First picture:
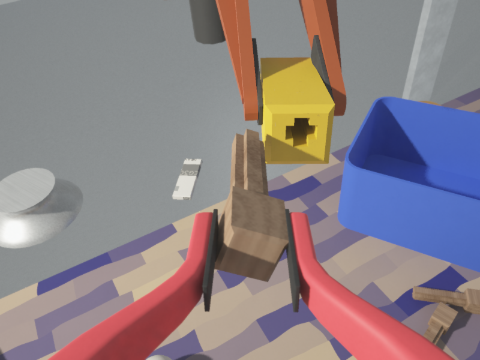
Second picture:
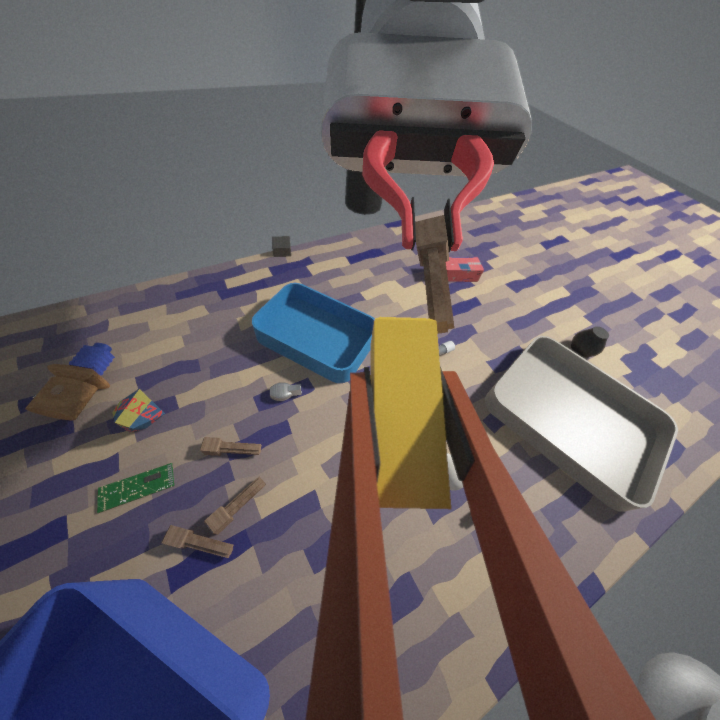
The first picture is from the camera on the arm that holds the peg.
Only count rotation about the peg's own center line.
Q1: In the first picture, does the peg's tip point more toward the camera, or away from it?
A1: Away
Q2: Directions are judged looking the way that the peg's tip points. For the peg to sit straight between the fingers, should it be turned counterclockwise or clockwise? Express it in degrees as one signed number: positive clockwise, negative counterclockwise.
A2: -20
